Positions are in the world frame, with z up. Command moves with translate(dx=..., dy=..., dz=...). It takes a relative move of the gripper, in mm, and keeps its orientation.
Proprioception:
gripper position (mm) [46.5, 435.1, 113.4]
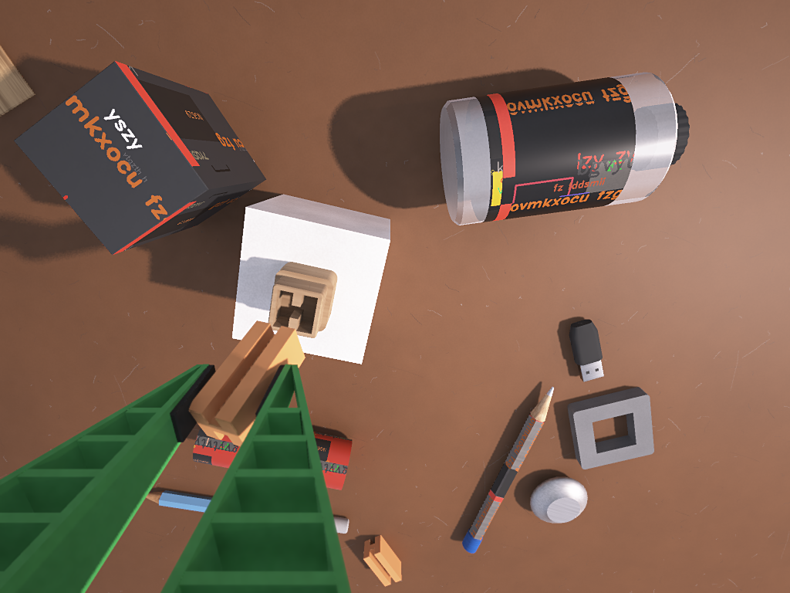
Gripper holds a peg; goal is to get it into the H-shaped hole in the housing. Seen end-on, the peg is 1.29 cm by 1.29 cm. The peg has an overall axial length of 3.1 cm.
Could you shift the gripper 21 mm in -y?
translate(dx=0.0, dy=-21.0, dz=0.0)

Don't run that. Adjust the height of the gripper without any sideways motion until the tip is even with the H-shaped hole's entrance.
translate(dx=0.0, dy=0.0, dz=-18.5)
